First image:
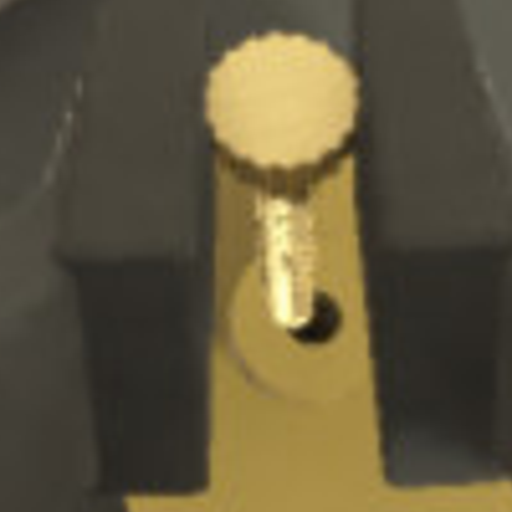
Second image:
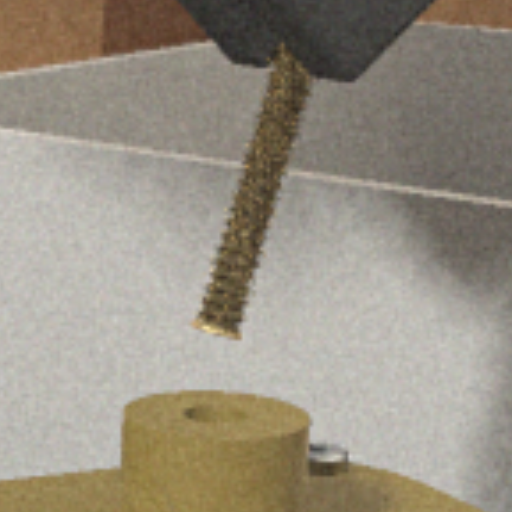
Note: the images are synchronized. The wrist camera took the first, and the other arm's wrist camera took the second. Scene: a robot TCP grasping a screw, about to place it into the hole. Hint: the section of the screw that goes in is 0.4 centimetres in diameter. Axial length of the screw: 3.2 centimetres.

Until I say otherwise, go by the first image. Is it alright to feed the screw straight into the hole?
No. Tilt the screw's upper end 5° right and 16° down in the image, pivoting on its tip. Shift the screw 2 mm right. Then slide it straight in.
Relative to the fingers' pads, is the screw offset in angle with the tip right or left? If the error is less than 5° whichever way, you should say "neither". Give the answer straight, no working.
neither
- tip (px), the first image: (288, 304)
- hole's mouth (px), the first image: (313, 318)
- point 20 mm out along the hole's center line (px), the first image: (337, 285)
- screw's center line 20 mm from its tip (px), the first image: (284, 189)
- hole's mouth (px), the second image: (216, 414)
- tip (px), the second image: (215, 333)
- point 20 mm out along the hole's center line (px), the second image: (229, 132)
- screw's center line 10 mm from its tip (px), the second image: (256, 196)
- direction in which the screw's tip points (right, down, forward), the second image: [-0.27, 0.95, 0.14]
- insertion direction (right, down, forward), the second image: [-0.01, 0.96, 0.28]
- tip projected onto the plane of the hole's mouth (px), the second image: (211, 405)
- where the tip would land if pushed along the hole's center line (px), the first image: (283, 312)
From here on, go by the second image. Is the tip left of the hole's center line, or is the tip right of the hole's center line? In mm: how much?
0 mm
